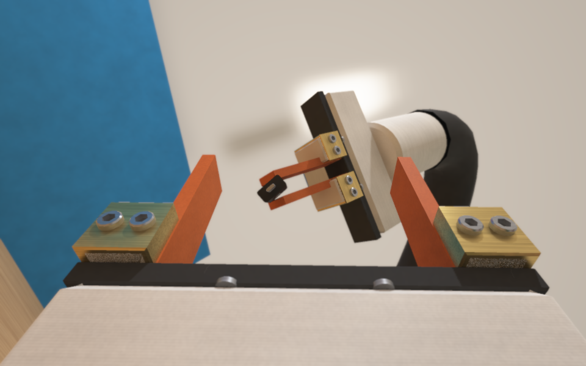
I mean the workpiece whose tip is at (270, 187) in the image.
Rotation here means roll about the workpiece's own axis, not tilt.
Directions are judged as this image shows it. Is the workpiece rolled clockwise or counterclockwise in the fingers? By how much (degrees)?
20 degrees counterclockwise
